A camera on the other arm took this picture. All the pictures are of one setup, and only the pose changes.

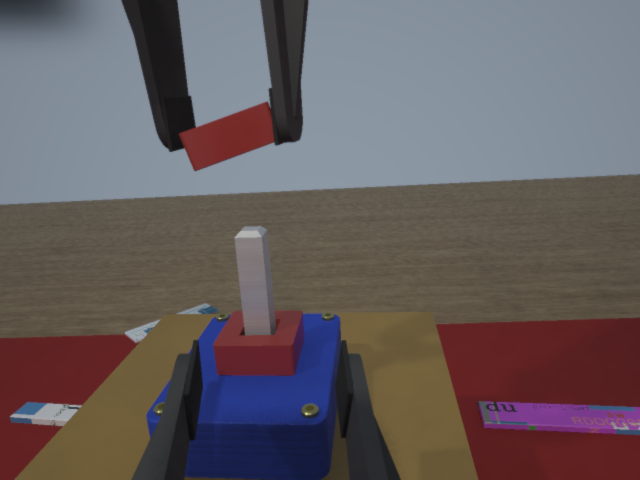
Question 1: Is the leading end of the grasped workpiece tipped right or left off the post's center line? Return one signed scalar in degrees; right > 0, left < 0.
+16

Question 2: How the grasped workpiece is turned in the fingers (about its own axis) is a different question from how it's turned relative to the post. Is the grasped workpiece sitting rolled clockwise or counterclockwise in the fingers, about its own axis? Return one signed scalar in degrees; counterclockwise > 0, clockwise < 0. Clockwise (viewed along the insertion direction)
+20

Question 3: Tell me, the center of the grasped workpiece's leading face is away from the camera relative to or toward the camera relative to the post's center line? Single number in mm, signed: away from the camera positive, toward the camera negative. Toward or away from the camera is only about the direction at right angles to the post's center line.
-3.0

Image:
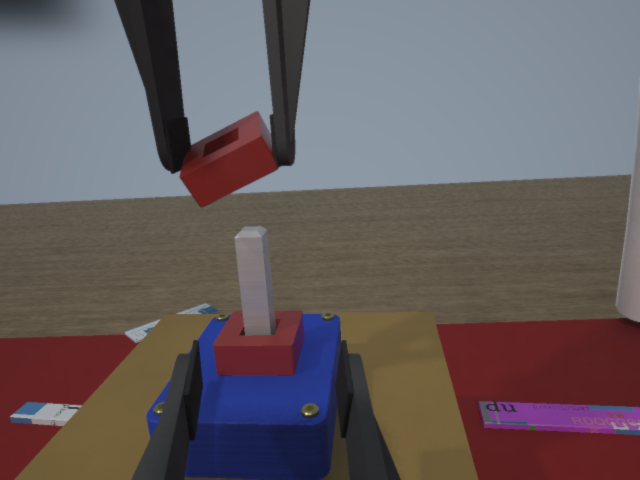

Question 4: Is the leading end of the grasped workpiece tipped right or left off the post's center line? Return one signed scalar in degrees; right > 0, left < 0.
+24

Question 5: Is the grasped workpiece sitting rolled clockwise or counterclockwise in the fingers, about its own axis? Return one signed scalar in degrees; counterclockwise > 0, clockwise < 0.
+13

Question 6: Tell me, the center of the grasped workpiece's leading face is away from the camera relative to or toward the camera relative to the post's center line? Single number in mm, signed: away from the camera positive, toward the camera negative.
-0.6

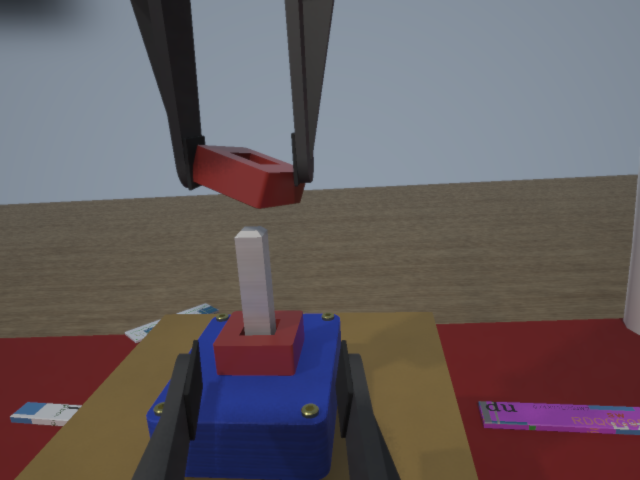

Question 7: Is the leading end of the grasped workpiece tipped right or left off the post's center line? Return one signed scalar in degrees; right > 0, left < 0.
-19

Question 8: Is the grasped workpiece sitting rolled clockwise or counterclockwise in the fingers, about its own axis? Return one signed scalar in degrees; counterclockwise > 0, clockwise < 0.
-21

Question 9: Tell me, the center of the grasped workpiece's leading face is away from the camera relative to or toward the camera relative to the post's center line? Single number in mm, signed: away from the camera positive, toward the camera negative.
+0.1

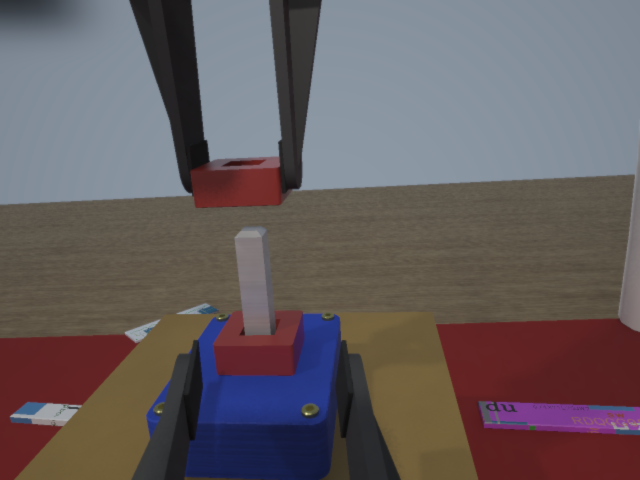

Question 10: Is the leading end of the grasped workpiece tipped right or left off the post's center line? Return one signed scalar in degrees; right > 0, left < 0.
0

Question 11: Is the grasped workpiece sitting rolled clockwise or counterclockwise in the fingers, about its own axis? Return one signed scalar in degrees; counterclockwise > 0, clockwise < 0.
0

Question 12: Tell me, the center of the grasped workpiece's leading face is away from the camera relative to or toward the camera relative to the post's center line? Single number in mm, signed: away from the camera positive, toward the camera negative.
0.0
